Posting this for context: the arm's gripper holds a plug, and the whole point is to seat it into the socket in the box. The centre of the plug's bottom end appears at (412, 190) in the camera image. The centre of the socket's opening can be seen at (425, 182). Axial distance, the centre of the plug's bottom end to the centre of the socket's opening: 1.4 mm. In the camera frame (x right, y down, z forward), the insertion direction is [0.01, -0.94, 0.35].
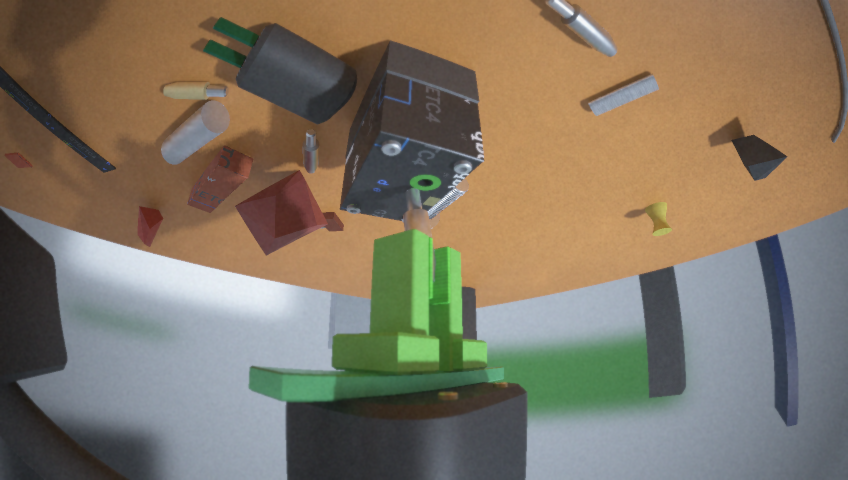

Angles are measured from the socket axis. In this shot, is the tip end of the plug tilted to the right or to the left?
It's tilted to the left.
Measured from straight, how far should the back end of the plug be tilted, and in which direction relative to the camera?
4°, away from the camera
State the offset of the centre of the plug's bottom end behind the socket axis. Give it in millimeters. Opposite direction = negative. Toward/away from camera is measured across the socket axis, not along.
4
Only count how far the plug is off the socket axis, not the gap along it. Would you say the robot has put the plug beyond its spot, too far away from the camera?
Yes
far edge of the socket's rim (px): (425, 186)
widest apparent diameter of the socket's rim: 16 px
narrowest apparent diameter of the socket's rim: 8 px
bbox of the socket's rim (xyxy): [417, 178, 433, 186]
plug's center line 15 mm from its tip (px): (416, 224)
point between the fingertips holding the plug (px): (419, 246)
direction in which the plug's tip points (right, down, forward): [-0.13, -0.90, 0.41]
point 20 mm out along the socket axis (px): (425, 231)
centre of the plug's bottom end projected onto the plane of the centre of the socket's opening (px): (412, 187)
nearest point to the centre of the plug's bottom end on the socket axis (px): (425, 185)
